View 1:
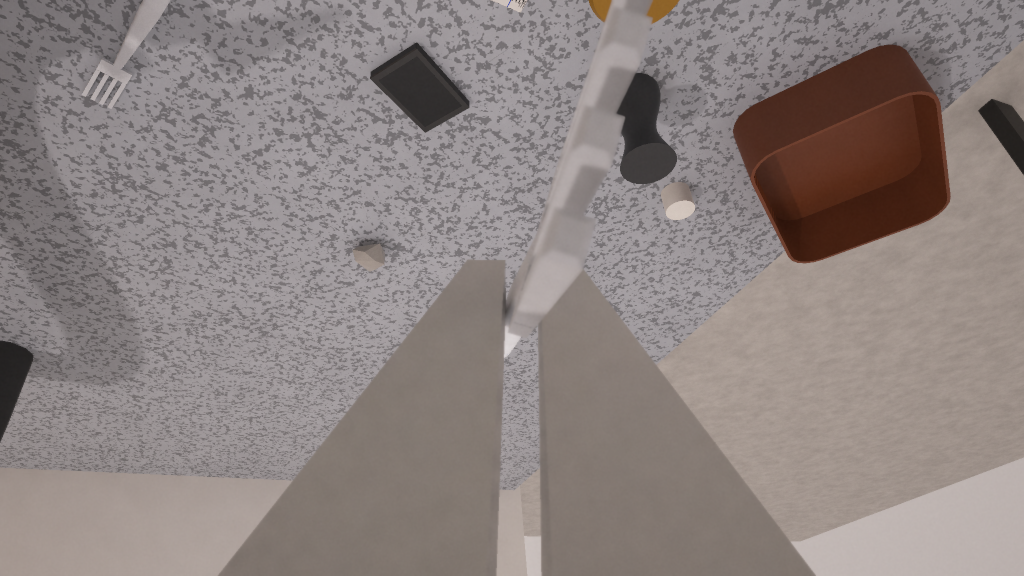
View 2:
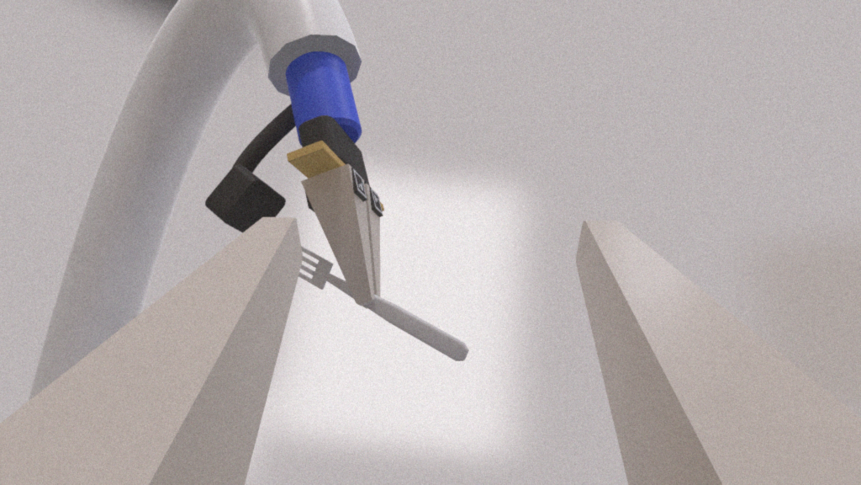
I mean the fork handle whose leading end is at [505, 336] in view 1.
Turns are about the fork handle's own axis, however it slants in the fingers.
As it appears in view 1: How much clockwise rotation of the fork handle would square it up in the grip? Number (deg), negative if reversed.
-16
